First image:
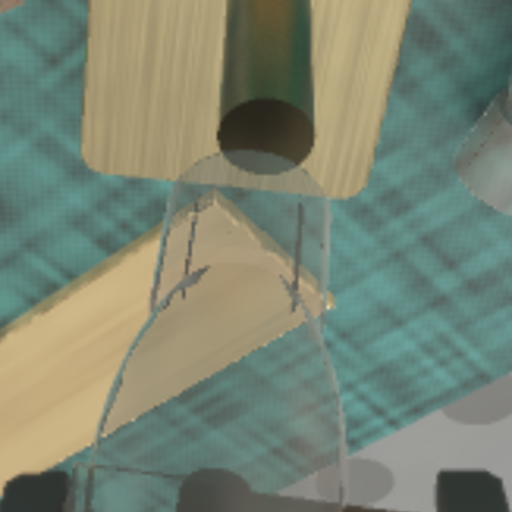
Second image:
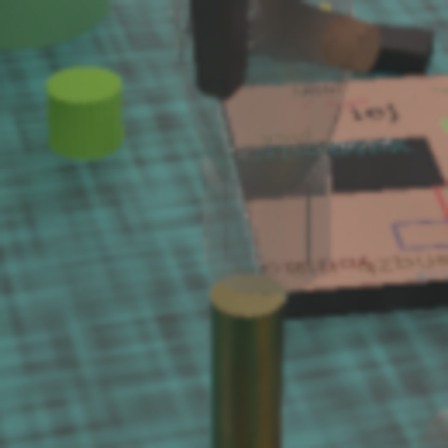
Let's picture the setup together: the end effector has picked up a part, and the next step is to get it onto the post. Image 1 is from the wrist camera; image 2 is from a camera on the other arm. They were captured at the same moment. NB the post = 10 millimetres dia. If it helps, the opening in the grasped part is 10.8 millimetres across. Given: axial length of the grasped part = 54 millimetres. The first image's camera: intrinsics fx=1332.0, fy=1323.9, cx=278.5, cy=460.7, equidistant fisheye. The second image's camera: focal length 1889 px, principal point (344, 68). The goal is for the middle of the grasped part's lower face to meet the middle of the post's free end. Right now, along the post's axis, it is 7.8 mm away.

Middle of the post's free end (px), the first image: (266, 137)
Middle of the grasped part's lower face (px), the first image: (248, 212)
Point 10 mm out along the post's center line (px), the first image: (264, 199)
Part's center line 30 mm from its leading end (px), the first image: (222, 441)
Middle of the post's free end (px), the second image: (247, 294)
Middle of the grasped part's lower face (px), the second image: (267, 258)
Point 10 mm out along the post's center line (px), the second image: (248, 231)
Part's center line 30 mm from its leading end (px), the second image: (264, 59)
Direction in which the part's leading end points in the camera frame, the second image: [-0.01, 0.86, 0.51]
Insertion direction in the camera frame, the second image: [-0.03, 0.88, 0.47]
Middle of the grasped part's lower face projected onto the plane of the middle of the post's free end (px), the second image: (267, 307)
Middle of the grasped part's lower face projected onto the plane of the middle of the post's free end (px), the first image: (250, 165)
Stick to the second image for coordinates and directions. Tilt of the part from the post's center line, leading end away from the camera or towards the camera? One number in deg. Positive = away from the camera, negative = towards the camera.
+2.9
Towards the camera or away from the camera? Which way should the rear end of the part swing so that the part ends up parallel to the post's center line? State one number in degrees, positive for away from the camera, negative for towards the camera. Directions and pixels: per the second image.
+2.9
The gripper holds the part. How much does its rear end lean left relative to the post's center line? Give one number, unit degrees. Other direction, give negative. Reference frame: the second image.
+1.3
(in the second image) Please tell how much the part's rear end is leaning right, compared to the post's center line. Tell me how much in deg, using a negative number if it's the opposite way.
-1.3
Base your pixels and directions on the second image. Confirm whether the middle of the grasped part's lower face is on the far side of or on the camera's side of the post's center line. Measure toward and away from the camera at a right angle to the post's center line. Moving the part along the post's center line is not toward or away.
Camera's side
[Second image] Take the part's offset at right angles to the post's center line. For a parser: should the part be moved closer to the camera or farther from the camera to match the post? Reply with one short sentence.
It should be moved farther from the camera.
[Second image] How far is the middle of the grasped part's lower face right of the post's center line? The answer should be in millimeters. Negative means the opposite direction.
+2.6
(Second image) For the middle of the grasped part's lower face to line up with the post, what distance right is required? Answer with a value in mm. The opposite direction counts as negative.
-2.6
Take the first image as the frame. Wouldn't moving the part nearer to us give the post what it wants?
Yes
